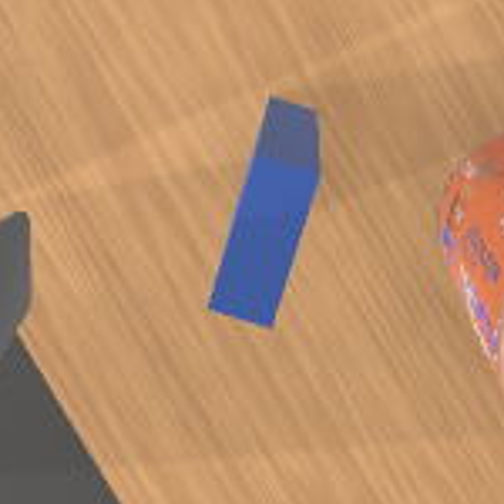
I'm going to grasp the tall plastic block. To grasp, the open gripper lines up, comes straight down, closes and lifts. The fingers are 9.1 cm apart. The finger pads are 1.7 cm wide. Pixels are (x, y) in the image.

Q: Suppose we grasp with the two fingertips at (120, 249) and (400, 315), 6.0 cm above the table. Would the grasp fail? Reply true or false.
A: false
